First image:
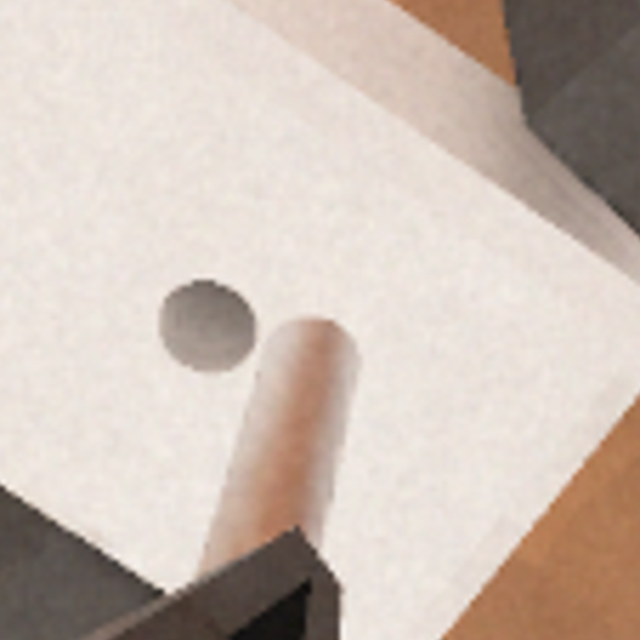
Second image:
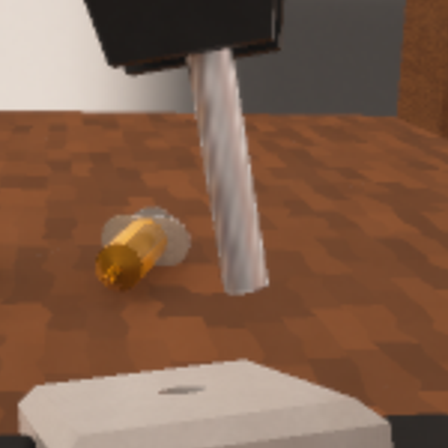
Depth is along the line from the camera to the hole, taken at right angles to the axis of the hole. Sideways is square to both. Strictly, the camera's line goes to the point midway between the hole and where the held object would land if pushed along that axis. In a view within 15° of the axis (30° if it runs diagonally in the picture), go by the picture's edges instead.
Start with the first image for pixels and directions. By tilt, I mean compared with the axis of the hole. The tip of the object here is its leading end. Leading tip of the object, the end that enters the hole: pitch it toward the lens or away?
Away
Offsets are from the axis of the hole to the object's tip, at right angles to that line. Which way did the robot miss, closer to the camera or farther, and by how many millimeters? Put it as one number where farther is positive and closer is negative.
-6.1 mm
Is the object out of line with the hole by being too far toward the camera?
Yes
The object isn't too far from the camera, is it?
No, it isn't.
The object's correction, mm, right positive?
-5.3 mm
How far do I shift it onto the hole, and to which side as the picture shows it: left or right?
5.3 mm to the left
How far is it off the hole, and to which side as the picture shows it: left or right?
5.3 mm to the right
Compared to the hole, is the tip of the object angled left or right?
Left.
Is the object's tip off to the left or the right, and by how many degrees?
The left, 4°
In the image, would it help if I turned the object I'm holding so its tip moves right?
Yes
